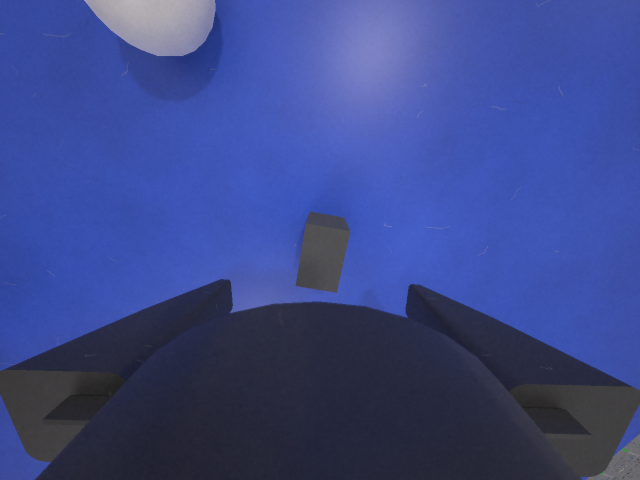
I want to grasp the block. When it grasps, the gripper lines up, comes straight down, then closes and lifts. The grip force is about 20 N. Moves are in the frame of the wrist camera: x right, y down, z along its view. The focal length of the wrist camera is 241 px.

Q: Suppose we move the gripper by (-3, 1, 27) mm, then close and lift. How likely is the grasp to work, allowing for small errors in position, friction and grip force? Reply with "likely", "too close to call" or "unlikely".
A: likely

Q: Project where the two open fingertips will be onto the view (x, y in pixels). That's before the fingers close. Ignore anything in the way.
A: (244, 283) and (383, 287)

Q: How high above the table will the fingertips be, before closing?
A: 27 mm
